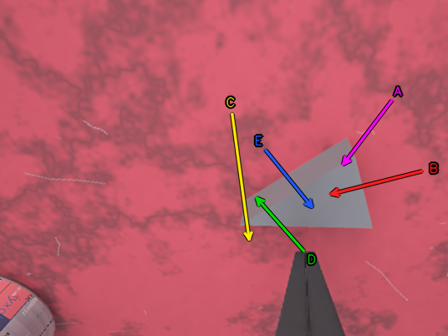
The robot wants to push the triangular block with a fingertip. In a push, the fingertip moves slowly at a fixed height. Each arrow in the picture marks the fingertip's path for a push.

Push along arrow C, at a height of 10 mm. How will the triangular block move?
It slides, and turns counterclockwise by about 25° (seen from above).
